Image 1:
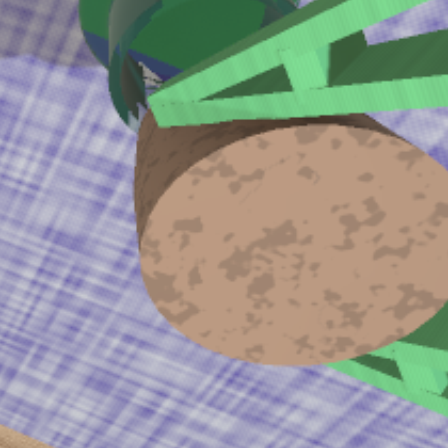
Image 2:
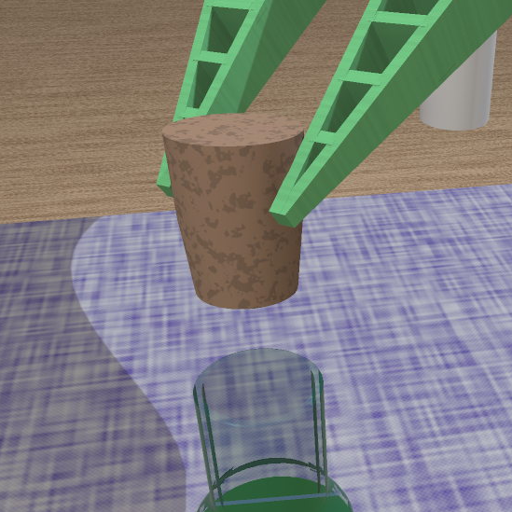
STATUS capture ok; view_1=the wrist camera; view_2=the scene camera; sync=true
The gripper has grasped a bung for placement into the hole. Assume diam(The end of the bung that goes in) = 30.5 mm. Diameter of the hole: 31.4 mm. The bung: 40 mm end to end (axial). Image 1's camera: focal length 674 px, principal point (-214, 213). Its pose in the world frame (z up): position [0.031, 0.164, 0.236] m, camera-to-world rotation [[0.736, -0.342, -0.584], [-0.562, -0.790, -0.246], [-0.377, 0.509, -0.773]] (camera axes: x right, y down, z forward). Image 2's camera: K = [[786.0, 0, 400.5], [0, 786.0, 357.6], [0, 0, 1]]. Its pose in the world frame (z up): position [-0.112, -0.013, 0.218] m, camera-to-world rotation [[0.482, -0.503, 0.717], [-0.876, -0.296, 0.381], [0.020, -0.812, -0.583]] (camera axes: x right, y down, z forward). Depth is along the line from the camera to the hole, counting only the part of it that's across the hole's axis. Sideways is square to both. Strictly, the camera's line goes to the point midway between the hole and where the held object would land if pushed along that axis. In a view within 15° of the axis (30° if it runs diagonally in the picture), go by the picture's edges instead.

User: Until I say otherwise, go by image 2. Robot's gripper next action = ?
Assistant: Swing the bung's back end 6° towards the camera, pivoting on its leading end. Then slide it straight in.

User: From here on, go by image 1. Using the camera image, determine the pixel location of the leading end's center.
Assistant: (223, 139)

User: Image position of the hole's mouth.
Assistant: (206, 72)

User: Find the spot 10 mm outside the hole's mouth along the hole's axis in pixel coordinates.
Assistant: (211, 90)

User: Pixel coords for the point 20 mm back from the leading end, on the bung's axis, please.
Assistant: (251, 186)

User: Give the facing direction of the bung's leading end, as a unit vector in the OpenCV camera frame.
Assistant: [0.34, -0.43, 0.84]

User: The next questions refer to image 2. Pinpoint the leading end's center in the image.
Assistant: (247, 287)

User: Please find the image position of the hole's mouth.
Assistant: (258, 384)

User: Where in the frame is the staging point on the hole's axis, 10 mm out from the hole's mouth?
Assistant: (255, 355)

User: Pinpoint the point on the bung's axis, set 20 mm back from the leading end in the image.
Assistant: (241, 212)

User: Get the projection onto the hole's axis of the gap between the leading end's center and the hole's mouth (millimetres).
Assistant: 31.8

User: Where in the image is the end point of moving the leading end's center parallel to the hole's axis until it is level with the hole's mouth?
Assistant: (257, 384)

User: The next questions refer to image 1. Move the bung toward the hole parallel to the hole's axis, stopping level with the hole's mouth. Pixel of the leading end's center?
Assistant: (204, 73)

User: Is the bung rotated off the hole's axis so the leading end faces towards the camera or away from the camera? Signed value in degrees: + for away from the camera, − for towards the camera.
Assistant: 4
